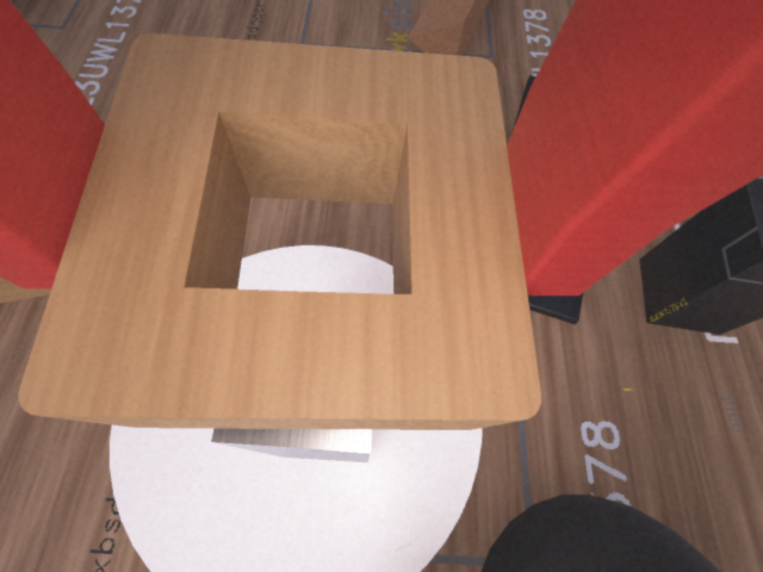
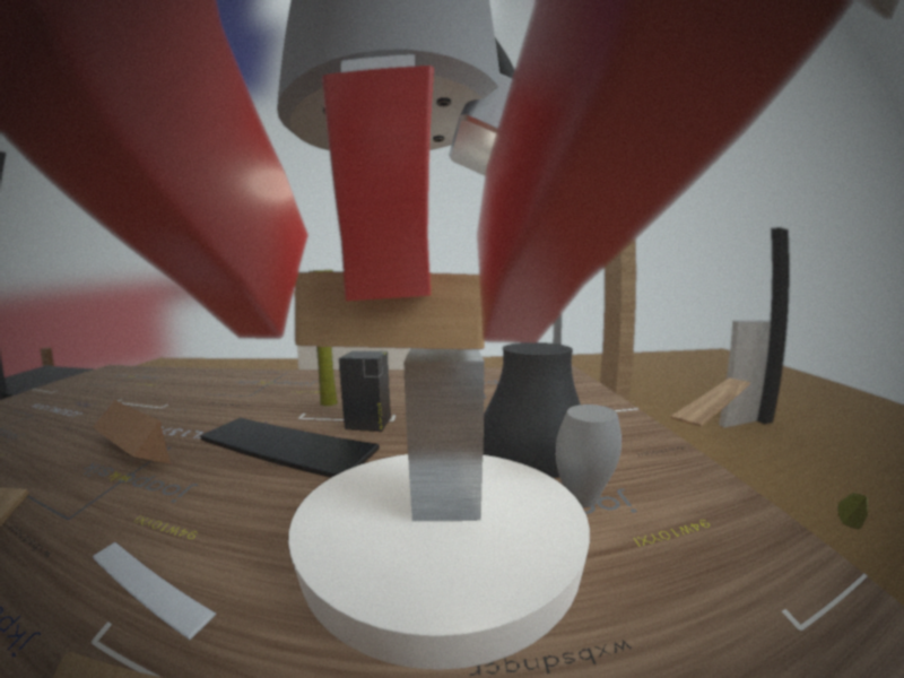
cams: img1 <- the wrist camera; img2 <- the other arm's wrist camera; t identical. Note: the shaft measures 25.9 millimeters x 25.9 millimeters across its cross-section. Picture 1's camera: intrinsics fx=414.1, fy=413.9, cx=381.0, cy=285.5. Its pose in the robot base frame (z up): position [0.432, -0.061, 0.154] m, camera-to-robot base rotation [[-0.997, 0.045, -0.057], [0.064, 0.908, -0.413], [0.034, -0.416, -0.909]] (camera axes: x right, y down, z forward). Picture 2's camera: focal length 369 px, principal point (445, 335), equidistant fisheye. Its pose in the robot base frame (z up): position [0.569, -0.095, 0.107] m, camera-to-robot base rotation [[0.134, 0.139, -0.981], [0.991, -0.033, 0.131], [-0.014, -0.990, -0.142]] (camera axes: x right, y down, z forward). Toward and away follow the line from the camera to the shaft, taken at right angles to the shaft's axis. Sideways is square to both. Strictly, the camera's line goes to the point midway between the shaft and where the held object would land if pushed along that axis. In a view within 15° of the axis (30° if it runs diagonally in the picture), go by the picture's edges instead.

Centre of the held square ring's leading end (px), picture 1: (318, 264)
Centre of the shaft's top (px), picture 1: (301, 368)
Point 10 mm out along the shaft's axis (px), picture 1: (292, 353)
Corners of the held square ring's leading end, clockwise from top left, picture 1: (185, 132), (461, 147), (485, 430), (117, 427)
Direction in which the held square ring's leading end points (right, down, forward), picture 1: [-0.08, 0.37, 0.92]
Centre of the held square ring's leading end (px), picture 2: (394, 337)
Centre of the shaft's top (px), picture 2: (443, 353)
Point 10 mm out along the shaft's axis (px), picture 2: (443, 325)
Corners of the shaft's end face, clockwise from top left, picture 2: (410, 347), (476, 346), (484, 360), (403, 362)
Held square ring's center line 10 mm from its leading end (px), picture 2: (394, 309)
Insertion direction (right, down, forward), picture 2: [0.01, 0.99, 0.14]
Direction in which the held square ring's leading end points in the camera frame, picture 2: [-0.03, 1.00, 0.10]
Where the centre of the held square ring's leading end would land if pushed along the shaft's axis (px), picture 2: (394, 353)
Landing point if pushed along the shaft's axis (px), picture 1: (321, 278)

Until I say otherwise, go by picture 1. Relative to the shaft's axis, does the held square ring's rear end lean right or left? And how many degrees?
Right, 1.4°

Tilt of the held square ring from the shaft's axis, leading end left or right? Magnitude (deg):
Left, 1.4°

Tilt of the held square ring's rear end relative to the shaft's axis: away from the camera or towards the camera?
Towards

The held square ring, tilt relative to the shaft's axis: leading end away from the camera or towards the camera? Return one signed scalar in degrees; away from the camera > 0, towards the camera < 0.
3.3

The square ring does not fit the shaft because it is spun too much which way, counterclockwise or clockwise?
counterclockwise

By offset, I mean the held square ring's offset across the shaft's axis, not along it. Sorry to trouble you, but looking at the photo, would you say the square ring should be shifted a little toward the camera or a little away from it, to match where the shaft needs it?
toward

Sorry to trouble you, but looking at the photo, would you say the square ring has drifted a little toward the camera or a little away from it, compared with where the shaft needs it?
away
